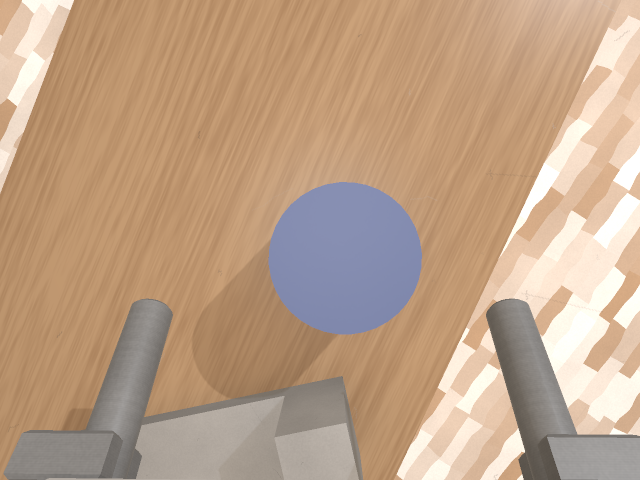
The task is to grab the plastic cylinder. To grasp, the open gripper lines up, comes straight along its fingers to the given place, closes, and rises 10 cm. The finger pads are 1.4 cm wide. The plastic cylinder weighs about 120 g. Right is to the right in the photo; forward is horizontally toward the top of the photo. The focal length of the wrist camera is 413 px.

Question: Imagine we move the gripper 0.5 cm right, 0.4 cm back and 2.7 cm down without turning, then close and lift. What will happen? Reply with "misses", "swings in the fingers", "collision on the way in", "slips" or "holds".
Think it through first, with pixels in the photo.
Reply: Open fingertips: (211, 303) and (472, 303)
Their height above the table: 4.6 cm
Way in: clear.
The fingers overlap it by 1.3 cm from their tips.
They meet a corner or a slope.
That's too steep for friction to hold.
Answer: slips
